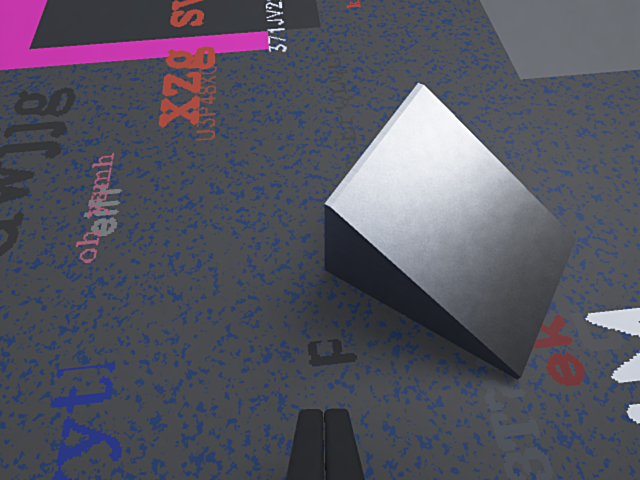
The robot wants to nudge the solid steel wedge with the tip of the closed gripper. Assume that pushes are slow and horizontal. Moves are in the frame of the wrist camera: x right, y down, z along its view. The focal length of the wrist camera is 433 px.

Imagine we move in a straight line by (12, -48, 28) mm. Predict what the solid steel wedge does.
It slides, and turns clockwise by about 15° (seen from above).
